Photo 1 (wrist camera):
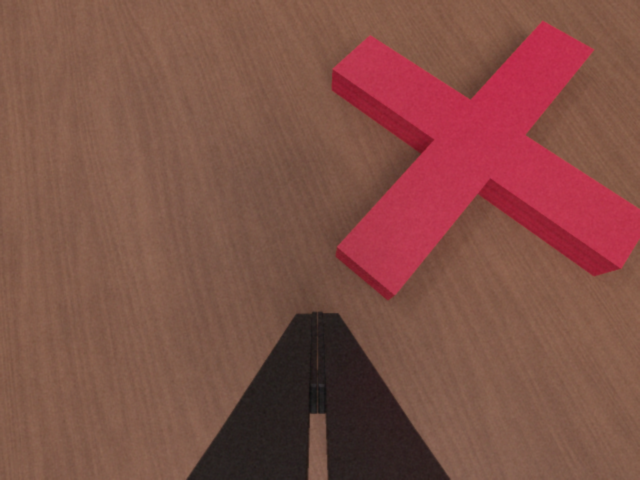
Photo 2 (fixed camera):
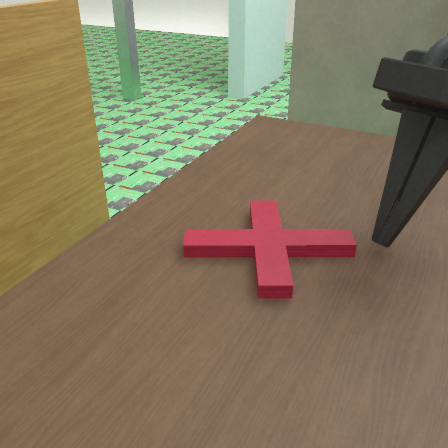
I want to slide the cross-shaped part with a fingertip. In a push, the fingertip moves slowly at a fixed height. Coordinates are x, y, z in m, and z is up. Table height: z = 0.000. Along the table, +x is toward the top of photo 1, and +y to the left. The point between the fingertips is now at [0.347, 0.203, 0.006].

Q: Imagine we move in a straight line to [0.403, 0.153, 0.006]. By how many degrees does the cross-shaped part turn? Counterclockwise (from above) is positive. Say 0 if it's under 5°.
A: 0

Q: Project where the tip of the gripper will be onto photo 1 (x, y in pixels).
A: [438, 182]
